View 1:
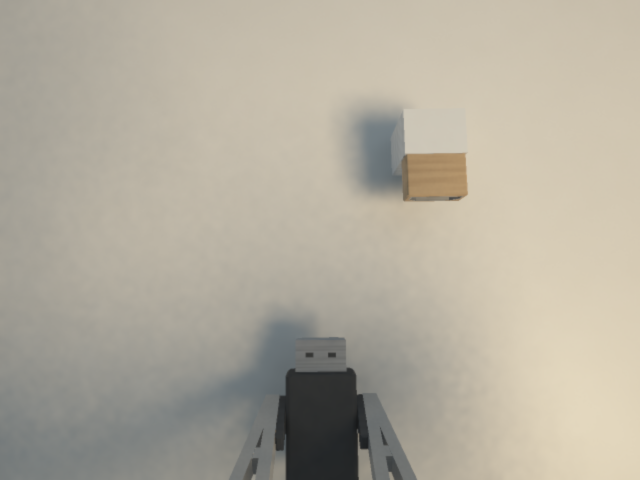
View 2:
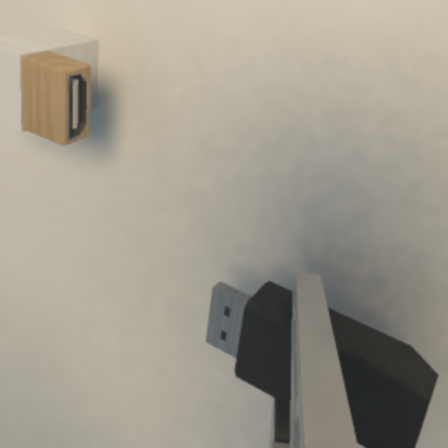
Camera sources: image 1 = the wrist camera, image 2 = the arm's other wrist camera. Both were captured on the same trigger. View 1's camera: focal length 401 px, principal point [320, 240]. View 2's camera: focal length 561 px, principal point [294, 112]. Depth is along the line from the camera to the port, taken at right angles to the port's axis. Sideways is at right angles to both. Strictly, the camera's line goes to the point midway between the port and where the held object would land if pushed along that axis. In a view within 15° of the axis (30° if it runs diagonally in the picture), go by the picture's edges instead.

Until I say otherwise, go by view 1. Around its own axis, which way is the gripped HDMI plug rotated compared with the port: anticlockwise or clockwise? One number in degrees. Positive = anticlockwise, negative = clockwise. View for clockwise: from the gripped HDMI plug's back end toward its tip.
-0.6
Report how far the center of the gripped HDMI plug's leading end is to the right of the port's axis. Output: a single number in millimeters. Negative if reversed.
-34
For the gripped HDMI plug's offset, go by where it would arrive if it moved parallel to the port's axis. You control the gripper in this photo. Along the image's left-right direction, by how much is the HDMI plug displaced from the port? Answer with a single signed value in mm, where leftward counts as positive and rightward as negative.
+34 mm
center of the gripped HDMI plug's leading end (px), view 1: [320, 338]
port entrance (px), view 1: [434, 198]
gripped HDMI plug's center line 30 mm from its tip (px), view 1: [321, 450]
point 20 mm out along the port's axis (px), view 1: [437, 266]
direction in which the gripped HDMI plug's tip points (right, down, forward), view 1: [-0.01, -0.99, 0.12]
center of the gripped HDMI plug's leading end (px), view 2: [214, 309]
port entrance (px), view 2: [78, 105]
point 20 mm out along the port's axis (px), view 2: [150, 133]
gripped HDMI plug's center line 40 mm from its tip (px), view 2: [394, 399]
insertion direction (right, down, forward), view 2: [-0.88, -0.28, 0.37]
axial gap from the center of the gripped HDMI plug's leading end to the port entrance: 40 mm
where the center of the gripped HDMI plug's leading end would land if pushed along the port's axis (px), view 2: [75, 239]
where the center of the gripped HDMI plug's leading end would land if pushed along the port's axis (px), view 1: [318, 200]
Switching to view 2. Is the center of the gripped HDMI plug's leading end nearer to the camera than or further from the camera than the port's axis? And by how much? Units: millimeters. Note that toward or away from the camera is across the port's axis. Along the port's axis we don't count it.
further, 21 mm
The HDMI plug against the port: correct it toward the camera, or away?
toward the camera
